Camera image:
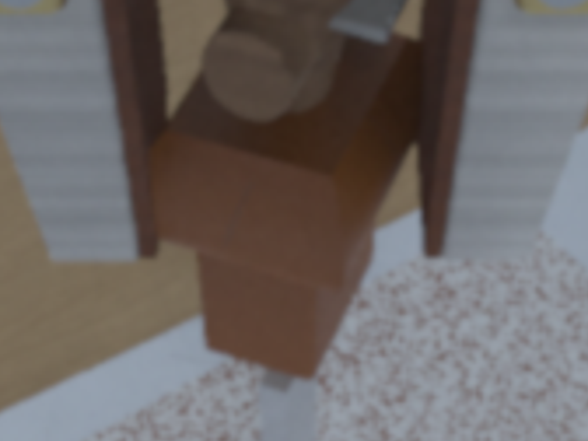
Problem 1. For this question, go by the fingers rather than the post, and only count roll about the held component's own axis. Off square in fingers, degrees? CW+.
+22°
